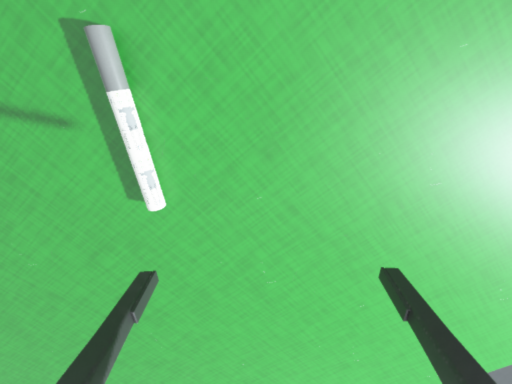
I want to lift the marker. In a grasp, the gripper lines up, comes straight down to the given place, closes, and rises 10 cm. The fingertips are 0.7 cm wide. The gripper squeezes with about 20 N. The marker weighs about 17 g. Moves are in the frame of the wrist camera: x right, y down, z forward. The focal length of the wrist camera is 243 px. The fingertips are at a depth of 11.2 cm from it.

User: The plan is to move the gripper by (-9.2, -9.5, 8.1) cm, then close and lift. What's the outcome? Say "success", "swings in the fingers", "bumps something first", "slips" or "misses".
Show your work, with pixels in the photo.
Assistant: Open fingertips: (83, 122) and (209, 117)
Their height above the table: 0.7 cm
Way in: clear.
The fingers overlap it by 0.9 cm from their tips.
Width at the pads: 1.5 cm
Once gripped, the pads press on it head-on.
Weight: about 17 g
Center of mass: (131, 130), 0.8 cm horizontally from the middle of where it's gripped
The pads can hold that.
Answer: success

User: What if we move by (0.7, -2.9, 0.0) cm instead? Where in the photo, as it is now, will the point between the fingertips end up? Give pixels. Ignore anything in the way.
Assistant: (281, 211)

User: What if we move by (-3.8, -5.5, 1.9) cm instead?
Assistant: (194, 159)

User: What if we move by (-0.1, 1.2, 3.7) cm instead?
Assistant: (263, 273)

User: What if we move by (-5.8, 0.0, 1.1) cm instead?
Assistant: (151, 266)
